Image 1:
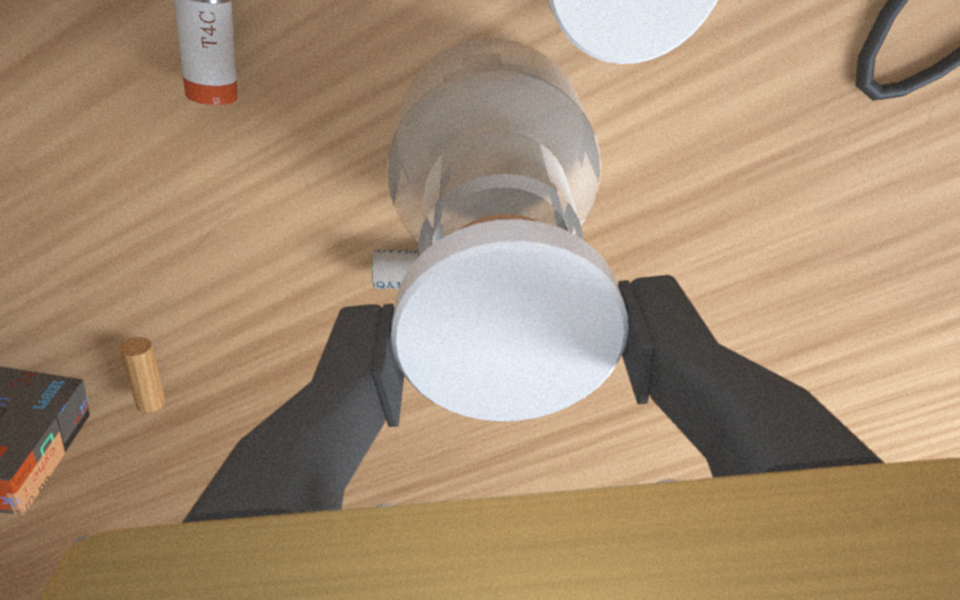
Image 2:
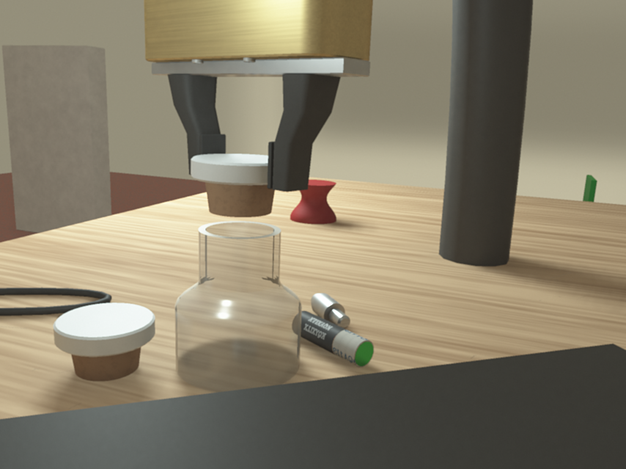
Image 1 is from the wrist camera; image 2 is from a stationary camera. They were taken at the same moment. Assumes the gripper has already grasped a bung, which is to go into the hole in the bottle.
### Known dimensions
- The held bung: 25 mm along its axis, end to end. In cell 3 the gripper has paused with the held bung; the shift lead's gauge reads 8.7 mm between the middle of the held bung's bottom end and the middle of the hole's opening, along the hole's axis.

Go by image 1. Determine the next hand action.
It's lined up and straight, so guide it straight in.
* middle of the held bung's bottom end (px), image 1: [502, 271]
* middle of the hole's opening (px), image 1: [501, 250]
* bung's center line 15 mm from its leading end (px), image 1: [507, 313]
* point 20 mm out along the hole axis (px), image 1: [506, 302]
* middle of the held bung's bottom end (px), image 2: [240, 211]
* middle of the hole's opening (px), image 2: [240, 229]
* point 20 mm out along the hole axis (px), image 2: [240, 187]
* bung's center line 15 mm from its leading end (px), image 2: [240, 179]
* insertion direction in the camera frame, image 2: [-0.04, 0.97, 0.22]
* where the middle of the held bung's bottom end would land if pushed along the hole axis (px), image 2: [240, 229]
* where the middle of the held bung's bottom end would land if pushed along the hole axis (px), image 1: [500, 250]
